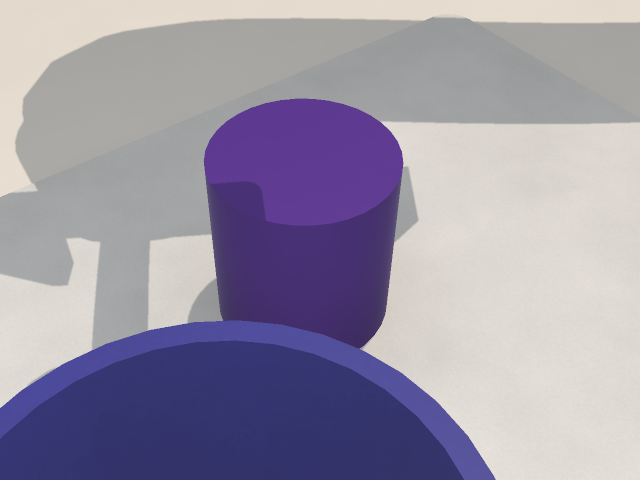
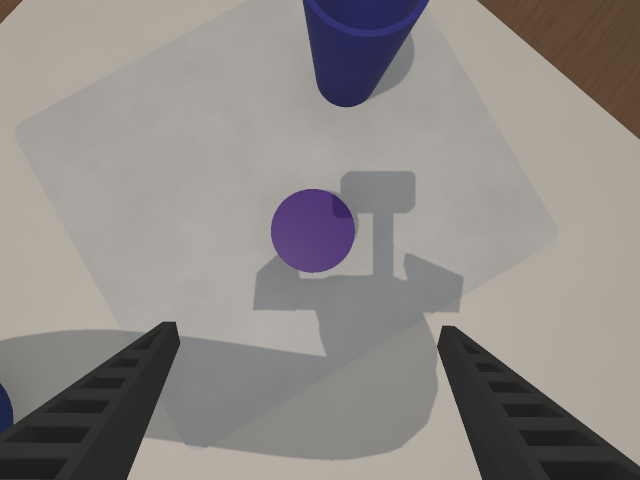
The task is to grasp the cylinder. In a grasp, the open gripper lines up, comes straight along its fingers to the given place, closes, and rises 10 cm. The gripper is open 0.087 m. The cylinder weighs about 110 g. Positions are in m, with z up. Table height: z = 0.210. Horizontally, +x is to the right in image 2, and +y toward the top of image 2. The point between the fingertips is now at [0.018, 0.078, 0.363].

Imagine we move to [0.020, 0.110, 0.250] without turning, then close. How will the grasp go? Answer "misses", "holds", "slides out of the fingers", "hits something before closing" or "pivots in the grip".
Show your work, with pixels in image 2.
Open fingertips: [248, 244] and [378, 247]
Their height above the table: 0.040 m
Way in: clear.
The fingers overlap it by 0.021 m from their tips.
Width at the pads: 0.050 m
Once gripped, the pads press on it about 15° from head-on.
Weight: about 110 g
Center of mass: [312, 233]
The pads can hold that.
Answer: holds

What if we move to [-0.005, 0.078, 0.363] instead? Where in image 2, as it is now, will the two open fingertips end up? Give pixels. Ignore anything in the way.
[106, 333] and [370, 336]

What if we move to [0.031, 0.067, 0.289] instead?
[253, 322] and [412, 324]

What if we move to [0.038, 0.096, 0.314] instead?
[261, 271] and [441, 274]

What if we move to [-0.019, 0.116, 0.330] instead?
[122, 227] and [325, 232]
